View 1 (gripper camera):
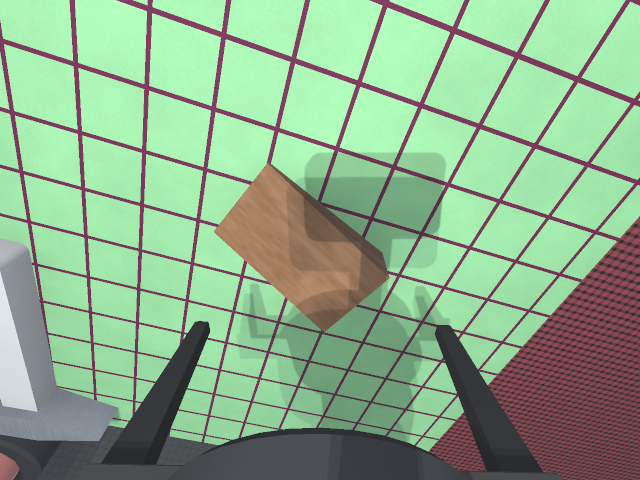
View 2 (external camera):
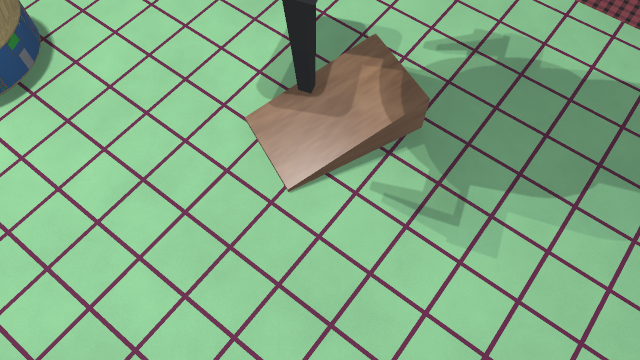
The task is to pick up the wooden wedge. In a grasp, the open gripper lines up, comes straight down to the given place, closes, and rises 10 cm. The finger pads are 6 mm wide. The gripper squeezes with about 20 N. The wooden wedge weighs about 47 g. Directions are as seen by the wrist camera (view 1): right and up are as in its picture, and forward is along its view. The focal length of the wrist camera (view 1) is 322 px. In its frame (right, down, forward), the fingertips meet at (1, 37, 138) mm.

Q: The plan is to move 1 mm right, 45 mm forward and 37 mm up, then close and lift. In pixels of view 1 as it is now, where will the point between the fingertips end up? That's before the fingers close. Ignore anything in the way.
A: (324, 240)

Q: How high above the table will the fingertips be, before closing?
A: 17 mm

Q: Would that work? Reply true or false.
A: false
